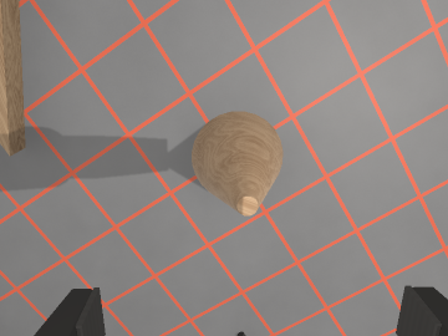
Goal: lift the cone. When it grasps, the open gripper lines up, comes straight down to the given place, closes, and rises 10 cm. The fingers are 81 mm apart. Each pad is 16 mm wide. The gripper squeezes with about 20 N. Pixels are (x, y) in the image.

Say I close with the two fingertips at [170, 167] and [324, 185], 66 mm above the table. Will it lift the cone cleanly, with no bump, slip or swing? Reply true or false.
true
